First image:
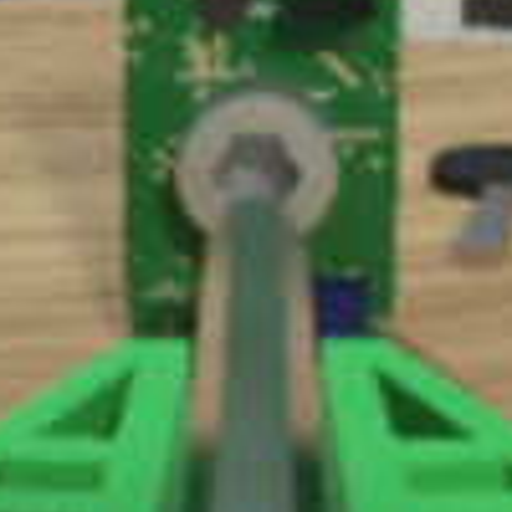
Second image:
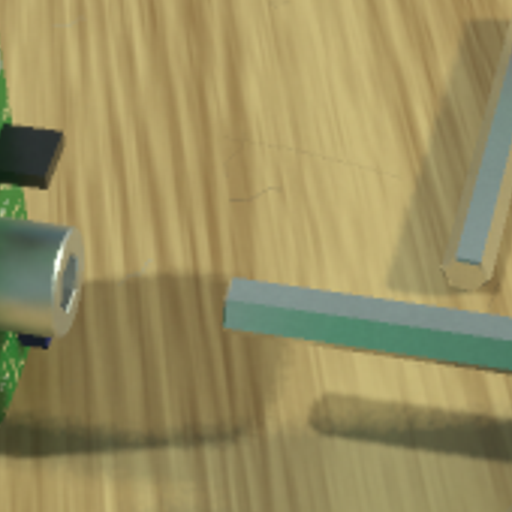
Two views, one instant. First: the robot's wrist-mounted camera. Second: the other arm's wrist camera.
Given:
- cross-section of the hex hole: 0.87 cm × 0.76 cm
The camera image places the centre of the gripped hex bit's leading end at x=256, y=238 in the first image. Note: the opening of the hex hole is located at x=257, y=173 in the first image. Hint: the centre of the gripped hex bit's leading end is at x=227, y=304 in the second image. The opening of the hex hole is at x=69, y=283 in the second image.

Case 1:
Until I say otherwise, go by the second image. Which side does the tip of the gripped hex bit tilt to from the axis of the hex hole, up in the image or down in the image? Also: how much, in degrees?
0 deg
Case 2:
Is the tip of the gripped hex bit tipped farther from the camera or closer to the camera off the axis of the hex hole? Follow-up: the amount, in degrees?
0 deg
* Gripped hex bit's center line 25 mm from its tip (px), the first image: x=255, y=340
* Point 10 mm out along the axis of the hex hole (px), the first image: x=256, y=200
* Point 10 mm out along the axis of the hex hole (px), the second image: x=138, y=292
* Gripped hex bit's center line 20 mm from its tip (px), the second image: x=369, y=325
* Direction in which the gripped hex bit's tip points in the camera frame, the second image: [-0.98, -0.14, 0.11]
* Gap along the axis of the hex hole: 23 mm
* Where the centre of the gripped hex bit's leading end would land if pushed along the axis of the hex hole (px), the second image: x=69, y=282
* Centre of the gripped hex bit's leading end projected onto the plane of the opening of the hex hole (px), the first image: x=257, y=172
